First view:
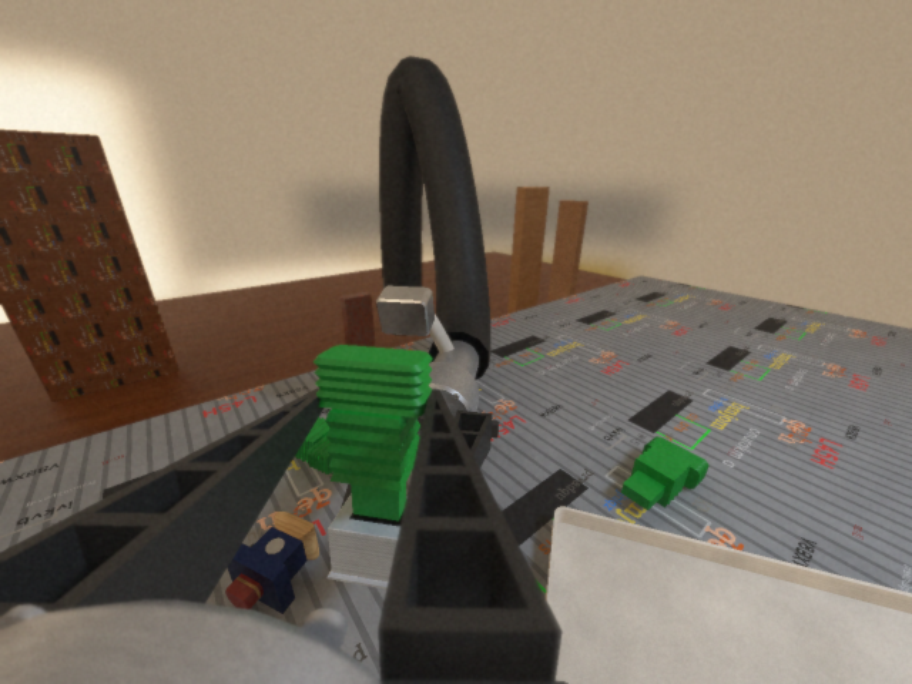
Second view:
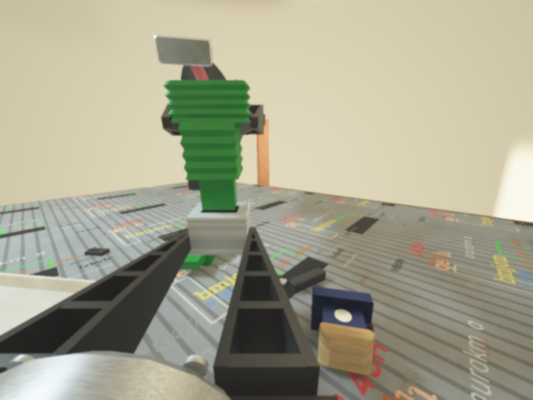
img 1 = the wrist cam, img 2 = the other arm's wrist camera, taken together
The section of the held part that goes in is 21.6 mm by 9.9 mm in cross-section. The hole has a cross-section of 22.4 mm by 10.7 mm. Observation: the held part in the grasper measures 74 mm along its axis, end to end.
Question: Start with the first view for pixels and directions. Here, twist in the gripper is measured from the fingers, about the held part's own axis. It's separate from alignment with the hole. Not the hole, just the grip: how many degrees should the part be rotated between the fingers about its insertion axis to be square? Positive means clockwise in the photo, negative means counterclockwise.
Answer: -10°
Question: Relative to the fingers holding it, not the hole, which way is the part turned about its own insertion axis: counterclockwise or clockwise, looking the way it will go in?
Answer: Clockwise
